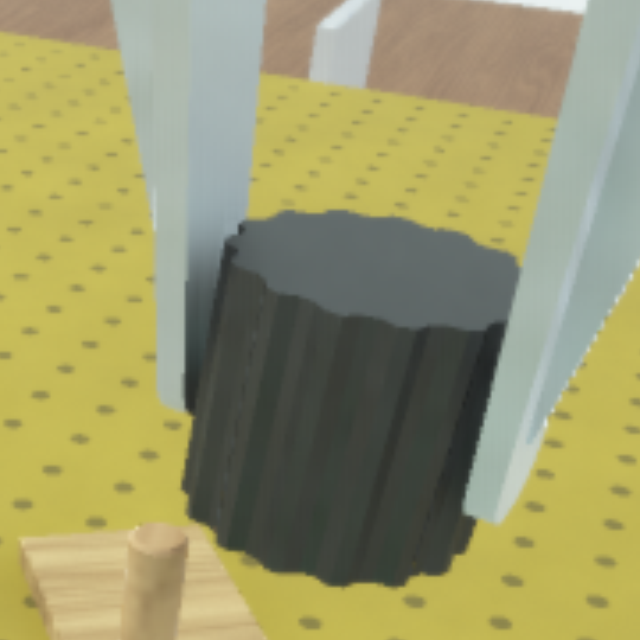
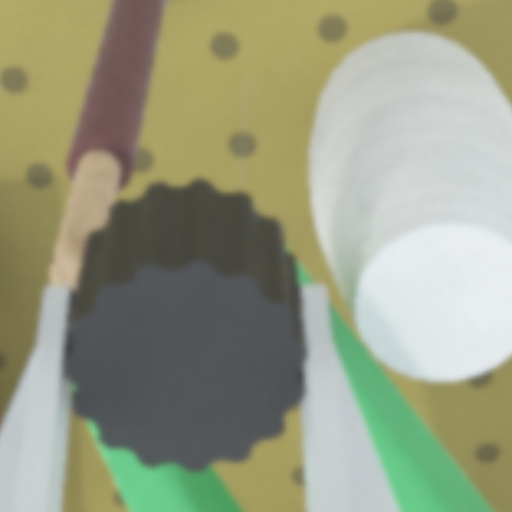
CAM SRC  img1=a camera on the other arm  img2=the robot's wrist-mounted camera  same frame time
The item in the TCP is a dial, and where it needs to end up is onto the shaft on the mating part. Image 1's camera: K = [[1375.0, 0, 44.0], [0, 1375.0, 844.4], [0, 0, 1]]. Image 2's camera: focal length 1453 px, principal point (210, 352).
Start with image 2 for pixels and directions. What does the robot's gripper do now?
Tilt the dial's back end 2.4° away from the camera, pivoting on its leading end. Move the dial 13.5 mm left and 5.7 mm away from the camera. Then push it straight on.
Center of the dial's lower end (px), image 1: (323, 510)
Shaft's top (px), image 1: (159, 535)
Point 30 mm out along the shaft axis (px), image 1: (198, 200)
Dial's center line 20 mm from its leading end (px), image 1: (382, 283)
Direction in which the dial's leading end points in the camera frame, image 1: [-0.10, 0.74, 0.67]
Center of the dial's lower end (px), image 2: (188, 279)
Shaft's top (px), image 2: (73, 276)
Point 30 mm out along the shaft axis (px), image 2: (40, 414)
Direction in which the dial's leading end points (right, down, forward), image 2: [0.00, -0.49, 0.87]
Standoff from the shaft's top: 6.0 mm
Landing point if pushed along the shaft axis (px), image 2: (190, 255)
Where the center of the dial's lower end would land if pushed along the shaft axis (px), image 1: (311, 569)
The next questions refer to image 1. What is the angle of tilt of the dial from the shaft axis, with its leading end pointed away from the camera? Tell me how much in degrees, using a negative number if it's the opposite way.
-1.2
